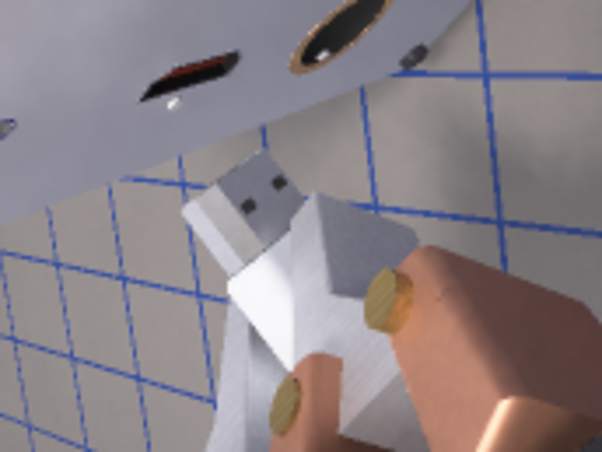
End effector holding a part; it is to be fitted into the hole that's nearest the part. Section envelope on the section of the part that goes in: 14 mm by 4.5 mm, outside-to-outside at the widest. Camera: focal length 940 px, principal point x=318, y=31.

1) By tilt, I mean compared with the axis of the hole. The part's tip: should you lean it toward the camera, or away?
away

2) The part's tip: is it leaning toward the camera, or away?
toward

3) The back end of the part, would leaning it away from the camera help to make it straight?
No

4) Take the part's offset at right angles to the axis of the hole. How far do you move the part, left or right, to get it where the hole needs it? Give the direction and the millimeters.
3.7 mm right

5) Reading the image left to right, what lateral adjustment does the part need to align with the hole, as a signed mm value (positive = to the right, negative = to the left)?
+3.7 mm
